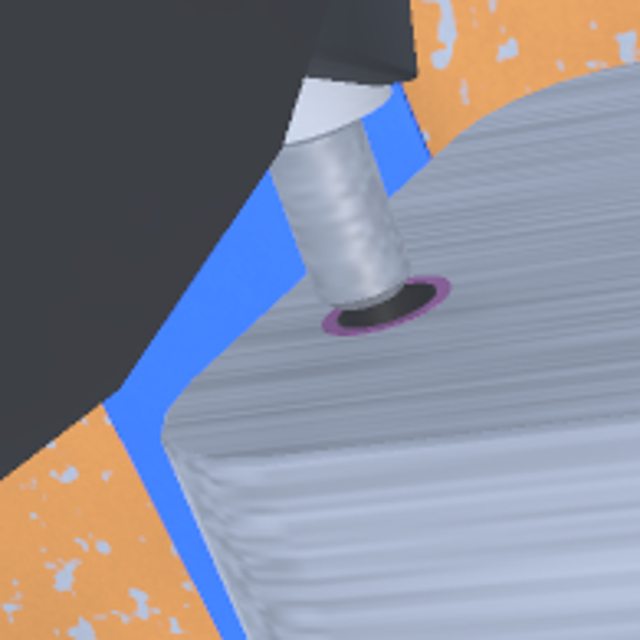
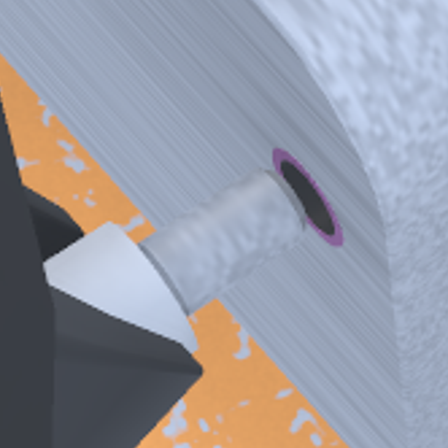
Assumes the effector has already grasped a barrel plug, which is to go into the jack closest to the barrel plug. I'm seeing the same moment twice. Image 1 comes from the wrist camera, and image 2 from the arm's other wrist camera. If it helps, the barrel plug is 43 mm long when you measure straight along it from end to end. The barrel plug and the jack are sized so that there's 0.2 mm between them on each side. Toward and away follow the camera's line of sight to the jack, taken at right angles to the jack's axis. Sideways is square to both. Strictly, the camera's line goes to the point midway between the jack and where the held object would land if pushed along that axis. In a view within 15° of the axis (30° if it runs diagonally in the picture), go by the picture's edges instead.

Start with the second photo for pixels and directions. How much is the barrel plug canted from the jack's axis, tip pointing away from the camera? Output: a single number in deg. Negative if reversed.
-1
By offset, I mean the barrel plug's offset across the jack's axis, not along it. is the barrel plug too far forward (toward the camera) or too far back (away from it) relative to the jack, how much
too far forward, 1 mm
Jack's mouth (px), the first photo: (387, 305)
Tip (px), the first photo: (369, 294)
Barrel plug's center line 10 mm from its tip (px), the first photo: (310, 132)
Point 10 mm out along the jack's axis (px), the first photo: (327, 146)
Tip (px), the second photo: (289, 197)
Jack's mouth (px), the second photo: (308, 198)
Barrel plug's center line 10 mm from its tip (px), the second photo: (165, 278)
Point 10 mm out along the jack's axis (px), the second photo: (188, 280)
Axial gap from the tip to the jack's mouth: 1 mm
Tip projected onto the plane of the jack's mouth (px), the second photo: (305, 186)
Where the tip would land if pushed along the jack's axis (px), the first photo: (377, 316)
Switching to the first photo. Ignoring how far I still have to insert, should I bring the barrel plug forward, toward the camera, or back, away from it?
I should bring it back.
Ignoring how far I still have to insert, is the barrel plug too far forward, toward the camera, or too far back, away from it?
It's too far forward.
